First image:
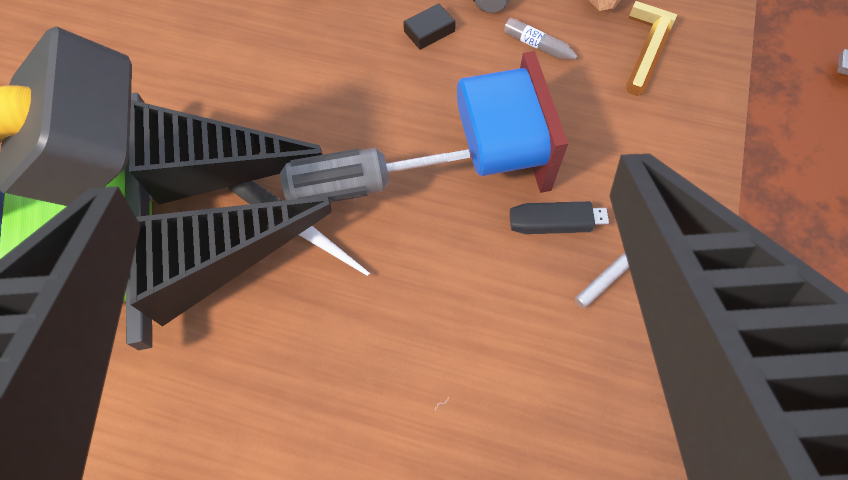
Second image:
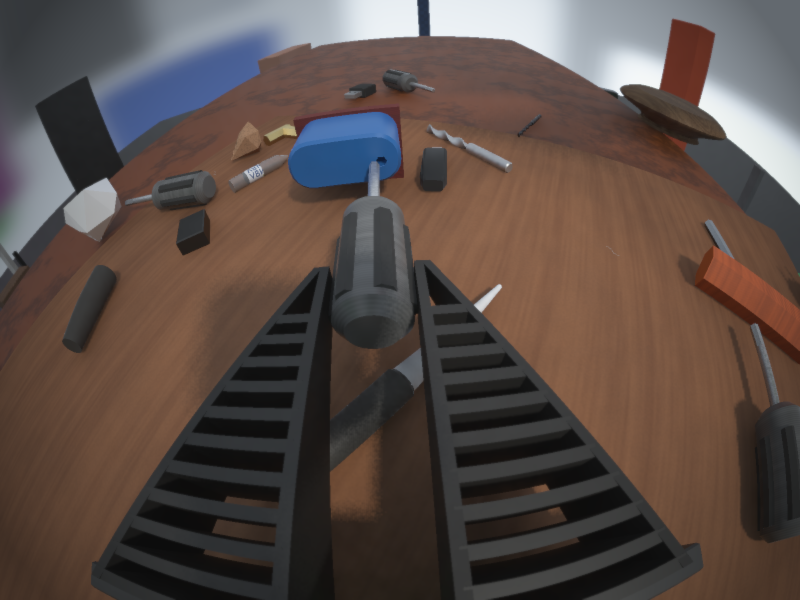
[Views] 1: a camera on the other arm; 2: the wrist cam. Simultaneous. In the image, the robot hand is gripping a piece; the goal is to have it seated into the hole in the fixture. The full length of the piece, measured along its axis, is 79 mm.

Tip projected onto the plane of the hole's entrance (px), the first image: (474, 152)
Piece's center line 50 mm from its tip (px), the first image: (353, 174)
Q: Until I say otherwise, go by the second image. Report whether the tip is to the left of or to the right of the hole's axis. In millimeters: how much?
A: Left, 3 mm
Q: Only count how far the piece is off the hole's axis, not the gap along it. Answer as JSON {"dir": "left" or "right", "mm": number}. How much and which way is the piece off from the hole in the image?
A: {"dir": "left", "mm": 3}
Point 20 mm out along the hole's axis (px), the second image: (381, 186)
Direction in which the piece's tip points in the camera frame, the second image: [-0.05, -0.76, 0.65]
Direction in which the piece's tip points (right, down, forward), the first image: [0.98, -0.18, 0.07]
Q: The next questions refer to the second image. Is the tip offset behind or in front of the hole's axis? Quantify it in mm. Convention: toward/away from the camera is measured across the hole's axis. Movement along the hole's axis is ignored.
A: Behind, 1 mm
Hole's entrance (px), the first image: (475, 157)
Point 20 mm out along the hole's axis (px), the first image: (429, 166)
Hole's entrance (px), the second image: (381, 161)
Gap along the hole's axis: 2 mm
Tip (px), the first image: (469, 153)
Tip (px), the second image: (374, 165)
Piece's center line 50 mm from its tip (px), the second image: (373, 246)
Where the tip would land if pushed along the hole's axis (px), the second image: (374, 162)
